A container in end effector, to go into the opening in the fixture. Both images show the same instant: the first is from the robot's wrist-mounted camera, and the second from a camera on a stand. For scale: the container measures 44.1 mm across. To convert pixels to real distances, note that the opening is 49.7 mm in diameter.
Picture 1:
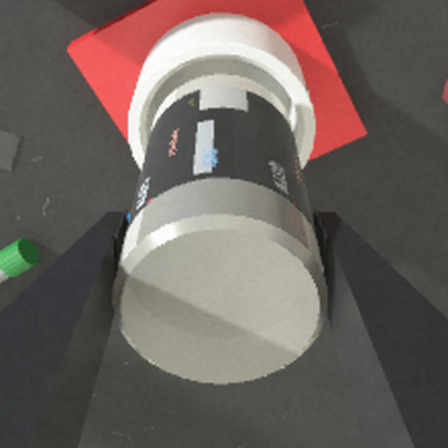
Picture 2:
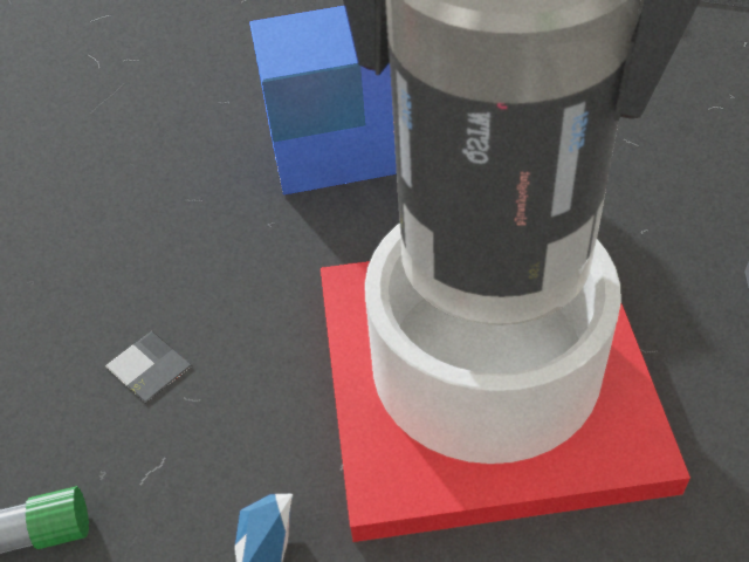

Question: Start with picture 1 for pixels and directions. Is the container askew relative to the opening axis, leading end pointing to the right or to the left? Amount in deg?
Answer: 0.4° right

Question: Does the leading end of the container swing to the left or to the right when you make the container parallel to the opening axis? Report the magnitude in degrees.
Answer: 0.4° left

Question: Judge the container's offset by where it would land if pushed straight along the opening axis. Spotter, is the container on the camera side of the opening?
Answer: Yes

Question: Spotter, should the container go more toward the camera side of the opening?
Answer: No
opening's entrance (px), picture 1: (221, 132)
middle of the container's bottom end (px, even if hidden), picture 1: (222, 138)
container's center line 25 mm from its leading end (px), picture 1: (221, 178)
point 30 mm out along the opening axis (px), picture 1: (221, 179)
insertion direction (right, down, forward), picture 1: [0.00, -0.43, 0.90]
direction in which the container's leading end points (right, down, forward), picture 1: [0.01, -0.43, 0.90]
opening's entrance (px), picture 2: (491, 282)
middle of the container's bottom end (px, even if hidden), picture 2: (495, 255)
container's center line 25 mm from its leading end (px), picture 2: (500, 177)
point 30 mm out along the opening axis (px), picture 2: (497, 193)
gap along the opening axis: 8 mm
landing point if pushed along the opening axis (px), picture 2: (494, 277)
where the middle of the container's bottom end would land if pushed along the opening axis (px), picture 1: (222, 127)
